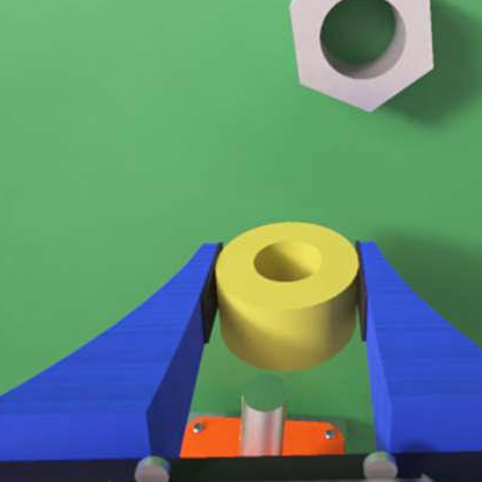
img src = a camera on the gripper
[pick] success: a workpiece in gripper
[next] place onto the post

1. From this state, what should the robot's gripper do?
Swing the workpiece's rear end 5 degrees right, pivoting on its leading end. Shift the workpiece 4.8 mm left and 2.6 mm away from the camera. Then slide it straight on.
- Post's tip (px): (265, 392)
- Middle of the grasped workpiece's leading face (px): (289, 317)
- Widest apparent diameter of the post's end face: 46 px
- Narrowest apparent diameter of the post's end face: 38 px
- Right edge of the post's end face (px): (288, 393)
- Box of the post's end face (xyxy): [242, 373, 288, 412]
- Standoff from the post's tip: 28.7 mm
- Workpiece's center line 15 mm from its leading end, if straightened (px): (293, 269)
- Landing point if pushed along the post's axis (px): (281, 400)
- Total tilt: 5 degrees
